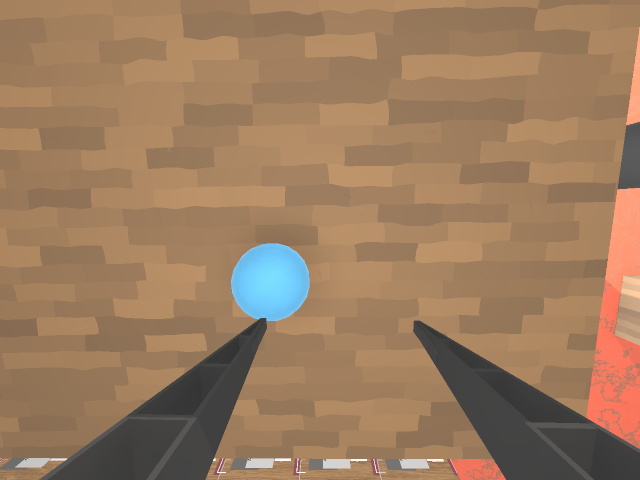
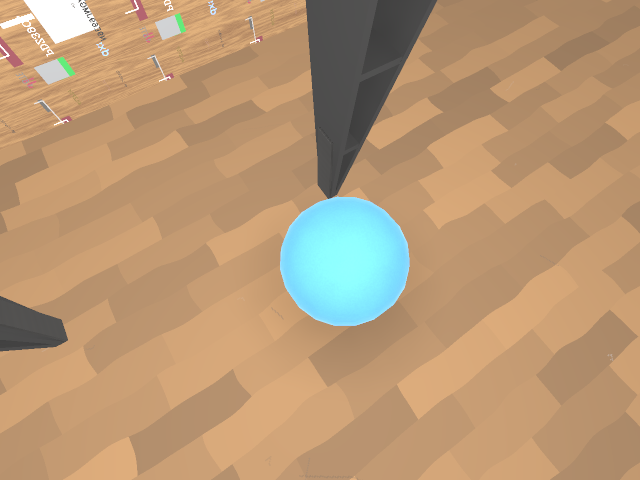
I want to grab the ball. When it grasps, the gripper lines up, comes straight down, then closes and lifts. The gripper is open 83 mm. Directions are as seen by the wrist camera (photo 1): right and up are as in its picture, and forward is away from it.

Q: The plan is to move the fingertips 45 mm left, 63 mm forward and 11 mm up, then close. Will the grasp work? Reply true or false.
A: true

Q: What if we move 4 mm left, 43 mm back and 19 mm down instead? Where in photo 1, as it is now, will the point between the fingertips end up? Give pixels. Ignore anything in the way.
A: (338, 412)

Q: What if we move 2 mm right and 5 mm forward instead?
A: (342, 321)
